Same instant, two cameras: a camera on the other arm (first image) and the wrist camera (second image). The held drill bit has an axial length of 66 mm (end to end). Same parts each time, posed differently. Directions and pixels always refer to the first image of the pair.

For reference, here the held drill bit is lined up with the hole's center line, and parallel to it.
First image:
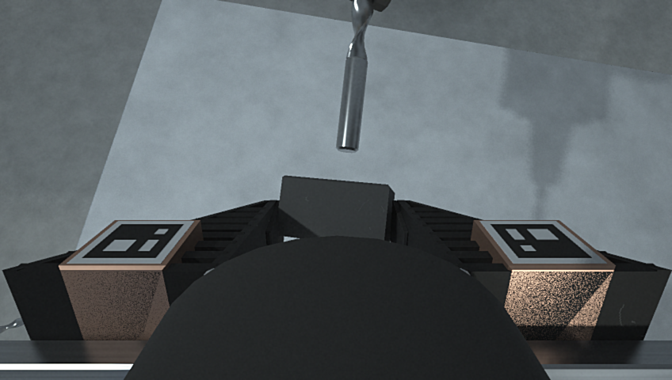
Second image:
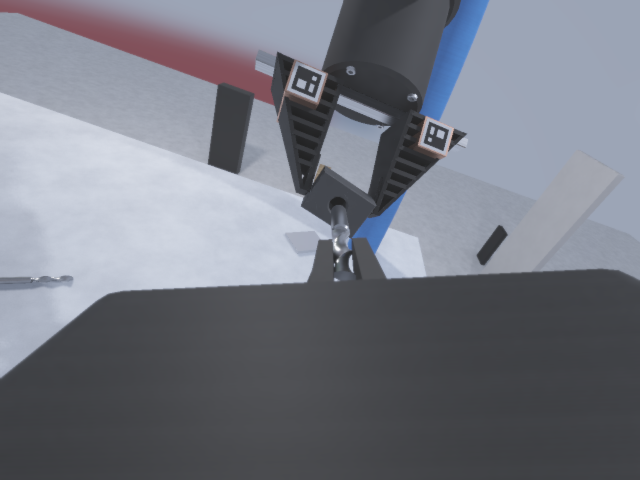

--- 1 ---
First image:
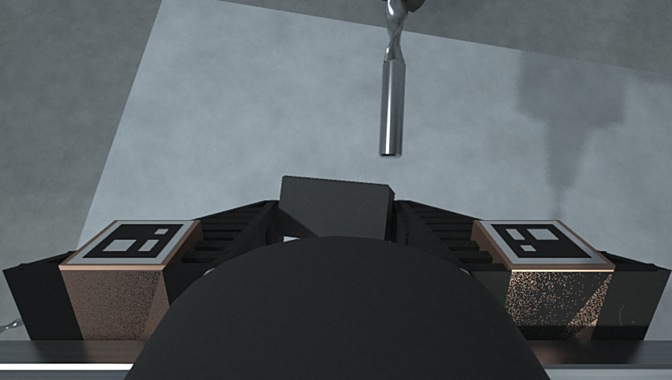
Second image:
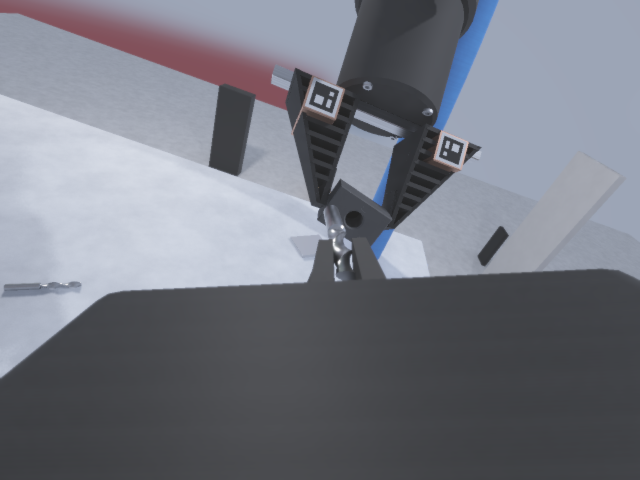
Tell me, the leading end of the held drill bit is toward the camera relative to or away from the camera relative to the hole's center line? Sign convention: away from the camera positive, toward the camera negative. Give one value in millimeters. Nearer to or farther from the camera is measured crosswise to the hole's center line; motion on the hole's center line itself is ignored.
-1
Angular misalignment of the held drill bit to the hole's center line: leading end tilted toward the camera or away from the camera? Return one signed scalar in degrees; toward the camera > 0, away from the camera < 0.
-2
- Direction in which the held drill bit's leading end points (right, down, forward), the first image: [-0.05, 1.00, -0.04]
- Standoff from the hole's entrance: 9 mm

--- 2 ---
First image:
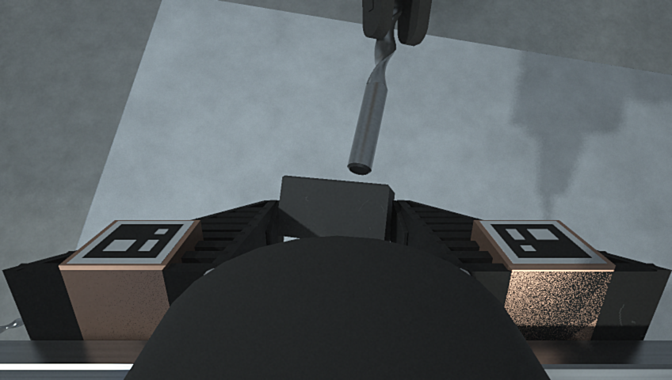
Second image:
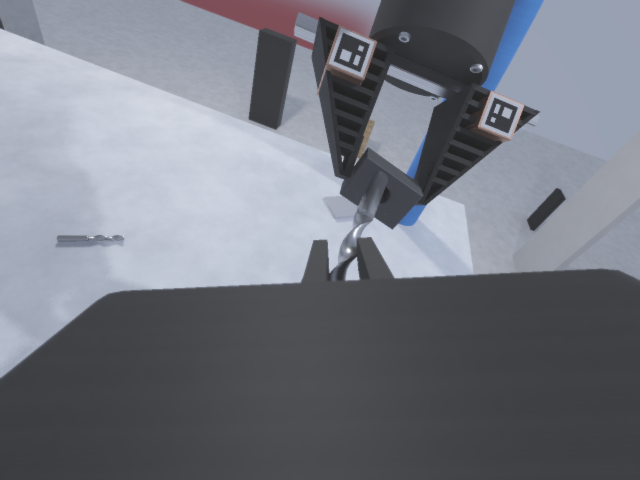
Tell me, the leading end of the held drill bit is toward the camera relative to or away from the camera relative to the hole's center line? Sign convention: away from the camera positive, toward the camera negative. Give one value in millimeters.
-8
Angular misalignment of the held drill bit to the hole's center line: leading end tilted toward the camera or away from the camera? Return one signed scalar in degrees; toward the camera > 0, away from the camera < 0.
17
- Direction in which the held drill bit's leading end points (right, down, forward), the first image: [-0.21, 0.91, -0.34]
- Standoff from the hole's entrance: 4 mm

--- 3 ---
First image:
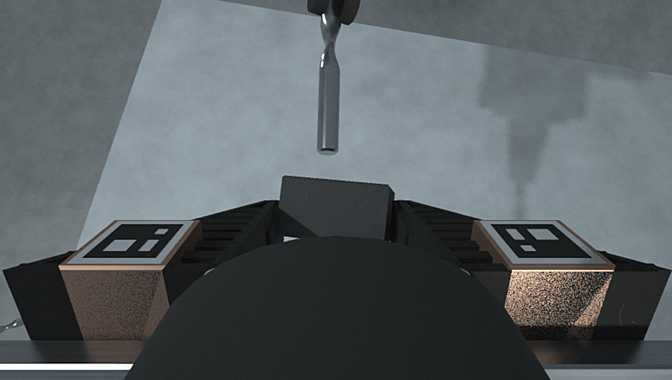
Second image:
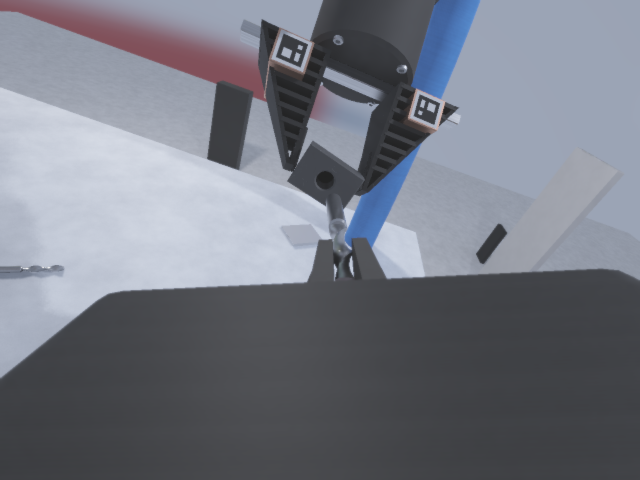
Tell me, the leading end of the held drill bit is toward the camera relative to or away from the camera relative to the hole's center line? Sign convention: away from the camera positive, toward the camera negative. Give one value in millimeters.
6
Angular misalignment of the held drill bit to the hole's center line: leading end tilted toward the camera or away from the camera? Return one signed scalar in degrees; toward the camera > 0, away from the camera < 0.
5
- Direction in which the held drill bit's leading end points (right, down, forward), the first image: [-0.02, 0.99, -0.16]
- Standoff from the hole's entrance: 10 mm
